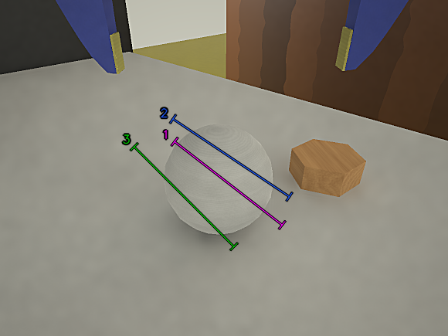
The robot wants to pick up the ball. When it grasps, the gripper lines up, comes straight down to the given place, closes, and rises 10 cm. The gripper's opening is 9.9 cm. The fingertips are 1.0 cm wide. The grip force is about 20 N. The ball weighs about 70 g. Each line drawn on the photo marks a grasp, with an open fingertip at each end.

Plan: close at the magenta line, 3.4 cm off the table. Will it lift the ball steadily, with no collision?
Yes
